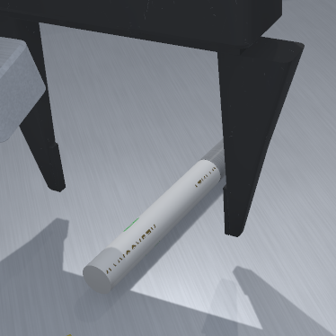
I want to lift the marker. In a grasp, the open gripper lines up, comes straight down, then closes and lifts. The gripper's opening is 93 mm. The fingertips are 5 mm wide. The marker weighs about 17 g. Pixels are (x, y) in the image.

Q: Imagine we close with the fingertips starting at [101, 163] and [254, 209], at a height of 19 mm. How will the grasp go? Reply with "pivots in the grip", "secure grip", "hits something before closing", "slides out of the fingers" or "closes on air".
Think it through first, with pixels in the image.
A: Way in: clear.
Between the pads: nothing. They close 3 mm short of it.
Answer: closes on air
